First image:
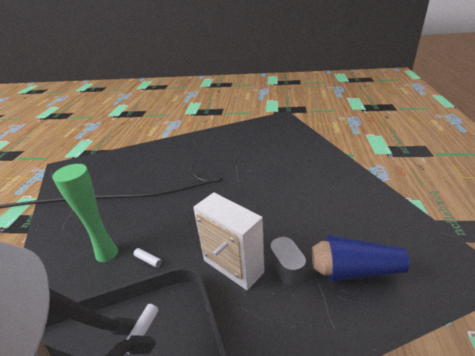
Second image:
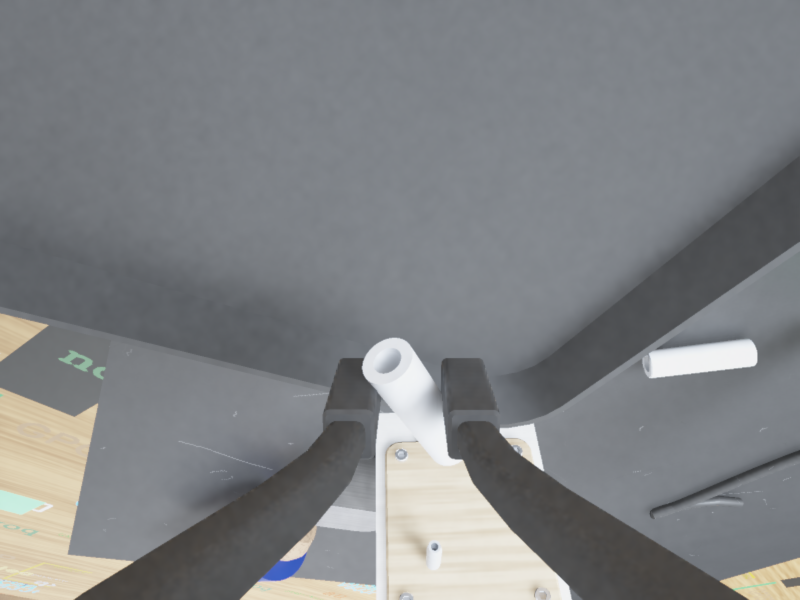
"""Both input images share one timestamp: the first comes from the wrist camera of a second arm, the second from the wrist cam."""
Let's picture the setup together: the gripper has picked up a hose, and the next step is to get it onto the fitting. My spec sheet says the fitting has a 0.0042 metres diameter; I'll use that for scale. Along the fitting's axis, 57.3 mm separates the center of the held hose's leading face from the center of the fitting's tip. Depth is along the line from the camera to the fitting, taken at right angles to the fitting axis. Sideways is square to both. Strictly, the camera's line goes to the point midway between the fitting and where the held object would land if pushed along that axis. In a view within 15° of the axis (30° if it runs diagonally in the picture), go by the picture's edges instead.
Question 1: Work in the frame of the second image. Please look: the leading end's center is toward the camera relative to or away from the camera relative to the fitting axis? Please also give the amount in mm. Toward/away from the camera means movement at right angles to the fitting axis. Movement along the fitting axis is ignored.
Away, 1.4 mm
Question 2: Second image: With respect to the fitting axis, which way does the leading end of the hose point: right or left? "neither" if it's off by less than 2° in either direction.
Right
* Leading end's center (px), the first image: (153, 307)
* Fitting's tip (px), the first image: (214, 254)
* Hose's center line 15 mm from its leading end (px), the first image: (140, 328)
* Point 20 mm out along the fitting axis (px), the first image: (195, 271)
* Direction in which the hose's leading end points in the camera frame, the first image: [0.32, -0.58, 0.74]
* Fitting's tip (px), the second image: (434, 546)
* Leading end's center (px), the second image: (450, 445)
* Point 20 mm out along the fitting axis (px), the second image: (437, 520)
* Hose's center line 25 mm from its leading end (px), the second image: (398, 375)
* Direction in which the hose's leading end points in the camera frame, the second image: [0.39, 0.62, 0.68]
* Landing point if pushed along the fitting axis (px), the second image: (438, 541)
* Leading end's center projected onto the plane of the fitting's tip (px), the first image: (213, 255)
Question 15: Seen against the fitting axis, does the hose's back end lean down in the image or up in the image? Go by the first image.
Down
